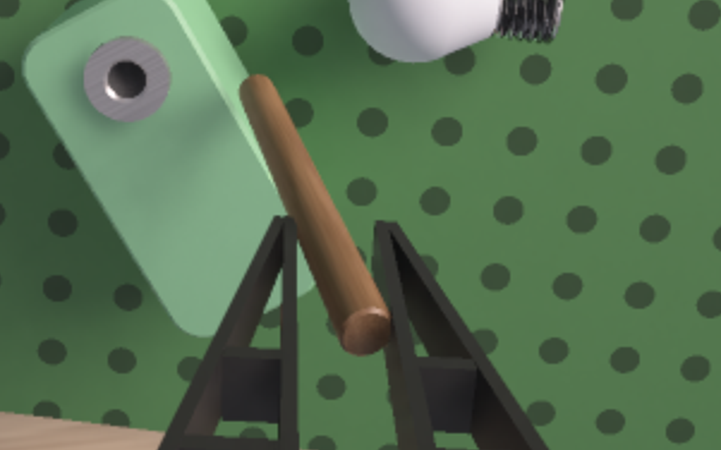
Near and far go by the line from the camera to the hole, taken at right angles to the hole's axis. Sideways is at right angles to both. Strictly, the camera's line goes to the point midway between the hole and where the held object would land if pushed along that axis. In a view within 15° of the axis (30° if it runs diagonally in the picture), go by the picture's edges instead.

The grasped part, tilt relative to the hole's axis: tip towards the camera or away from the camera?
Towards

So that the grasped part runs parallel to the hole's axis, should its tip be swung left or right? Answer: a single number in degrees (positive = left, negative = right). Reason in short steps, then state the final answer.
Tip at (255, 90)
50 mm back along its center line: (334, 263)
If it were straight, that would be at (239, 221)
The difference has a component of 106.9 px right
At about 8.21 px/mm, that's 106.9 / 8.21 = 13.0 mm
Its back end leans asin(13.0 / 50) = 15° that way, so its tip points left
=> -15

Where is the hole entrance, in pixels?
(126, 80)

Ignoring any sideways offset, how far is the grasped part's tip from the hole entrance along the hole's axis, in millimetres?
1.9 mm

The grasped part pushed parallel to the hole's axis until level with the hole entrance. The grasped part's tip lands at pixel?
(256, 87)

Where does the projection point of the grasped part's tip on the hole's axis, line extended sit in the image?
(124, 84)
